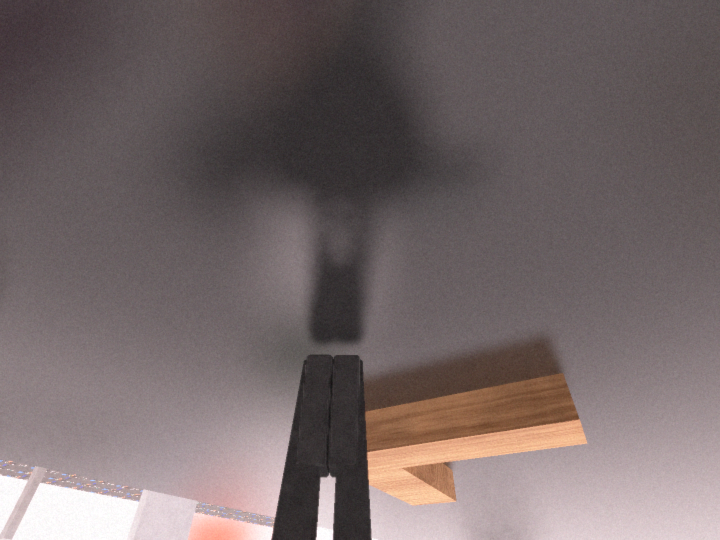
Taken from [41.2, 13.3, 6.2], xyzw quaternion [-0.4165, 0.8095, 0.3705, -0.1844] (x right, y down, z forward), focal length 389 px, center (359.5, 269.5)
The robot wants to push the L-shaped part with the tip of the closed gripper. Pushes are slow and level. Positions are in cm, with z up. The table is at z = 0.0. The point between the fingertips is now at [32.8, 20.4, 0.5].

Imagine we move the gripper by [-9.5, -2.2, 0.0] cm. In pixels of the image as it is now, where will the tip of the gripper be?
[512, 435]

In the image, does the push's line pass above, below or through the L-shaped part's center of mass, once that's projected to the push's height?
Above it

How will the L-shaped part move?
It slides, and turns clockwise by about 40° (seen from above).
